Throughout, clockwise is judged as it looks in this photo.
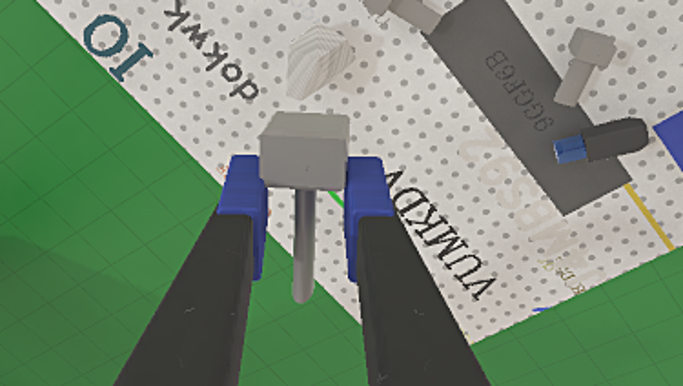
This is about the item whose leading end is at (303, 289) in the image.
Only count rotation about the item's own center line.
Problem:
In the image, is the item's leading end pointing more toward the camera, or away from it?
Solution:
Away
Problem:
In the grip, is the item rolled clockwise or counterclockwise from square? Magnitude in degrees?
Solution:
Clockwise, 6 degrees
